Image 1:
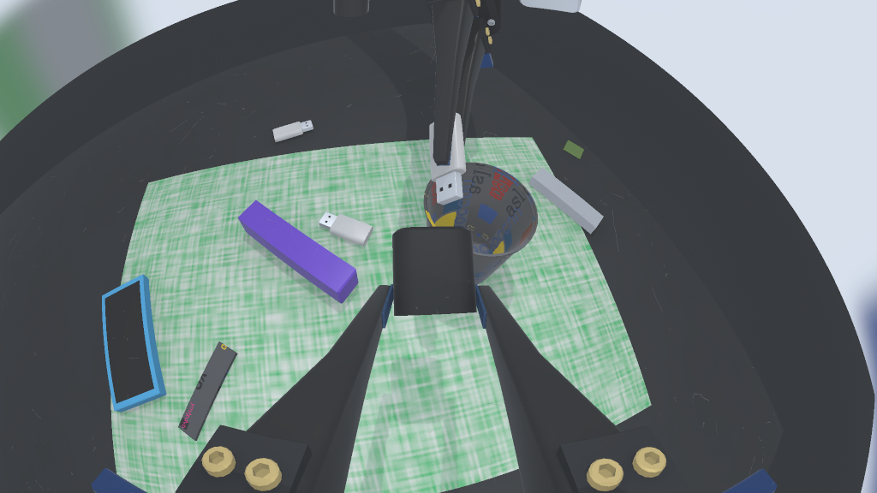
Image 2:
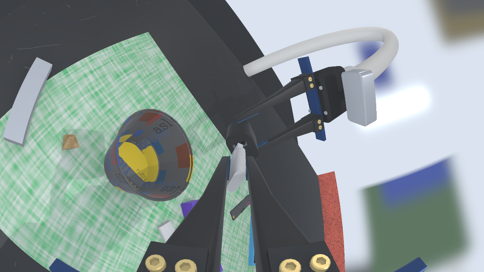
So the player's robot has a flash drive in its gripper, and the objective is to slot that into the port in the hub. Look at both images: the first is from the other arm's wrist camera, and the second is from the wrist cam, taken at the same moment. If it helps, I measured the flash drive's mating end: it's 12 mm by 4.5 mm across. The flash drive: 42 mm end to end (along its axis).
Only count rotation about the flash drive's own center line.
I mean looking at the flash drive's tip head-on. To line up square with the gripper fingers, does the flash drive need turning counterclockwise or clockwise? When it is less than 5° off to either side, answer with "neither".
clockwise

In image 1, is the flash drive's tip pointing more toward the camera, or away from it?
toward
